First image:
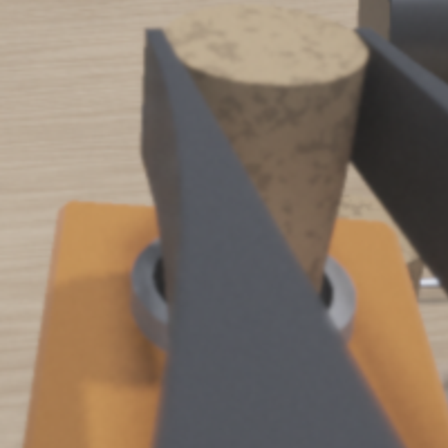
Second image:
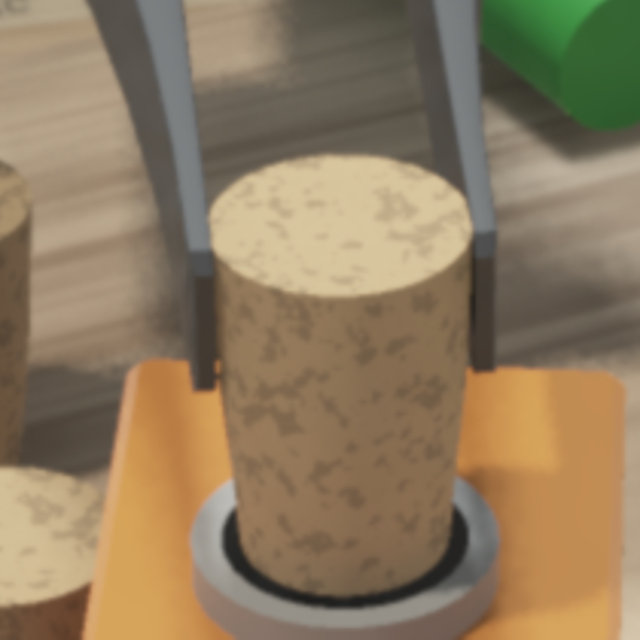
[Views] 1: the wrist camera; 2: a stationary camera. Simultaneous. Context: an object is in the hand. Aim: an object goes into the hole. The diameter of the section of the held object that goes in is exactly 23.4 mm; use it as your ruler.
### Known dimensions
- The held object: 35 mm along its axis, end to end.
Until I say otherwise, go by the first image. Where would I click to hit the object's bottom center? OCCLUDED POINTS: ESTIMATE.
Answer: [242, 280]
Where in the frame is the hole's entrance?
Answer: [242, 282]
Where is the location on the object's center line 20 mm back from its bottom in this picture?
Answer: [254, 149]
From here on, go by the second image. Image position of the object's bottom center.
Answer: [345, 534]
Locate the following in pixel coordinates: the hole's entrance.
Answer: [345, 536]
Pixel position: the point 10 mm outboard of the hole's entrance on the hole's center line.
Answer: [344, 450]
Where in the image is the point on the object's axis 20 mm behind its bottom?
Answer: [342, 360]
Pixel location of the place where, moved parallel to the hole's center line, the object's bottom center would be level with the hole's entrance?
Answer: [345, 536]
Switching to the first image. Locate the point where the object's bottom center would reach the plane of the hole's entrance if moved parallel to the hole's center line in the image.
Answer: [242, 282]
